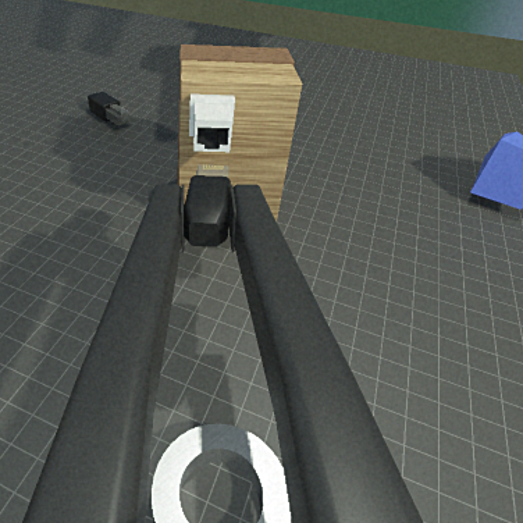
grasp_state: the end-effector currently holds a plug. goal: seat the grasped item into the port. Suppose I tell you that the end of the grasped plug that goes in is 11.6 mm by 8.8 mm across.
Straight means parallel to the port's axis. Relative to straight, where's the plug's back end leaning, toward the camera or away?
It's leaning toward the camera.
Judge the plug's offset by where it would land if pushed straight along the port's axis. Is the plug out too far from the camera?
Yes
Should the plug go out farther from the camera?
No
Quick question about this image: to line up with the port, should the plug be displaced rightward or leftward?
It should be displaced rightward.
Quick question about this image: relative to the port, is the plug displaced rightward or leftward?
It's displaced leftward.
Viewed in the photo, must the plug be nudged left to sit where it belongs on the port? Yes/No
No
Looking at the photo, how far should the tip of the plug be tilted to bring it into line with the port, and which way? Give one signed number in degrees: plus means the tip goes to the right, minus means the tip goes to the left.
-6°
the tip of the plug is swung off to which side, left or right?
right
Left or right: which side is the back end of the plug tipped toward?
Left
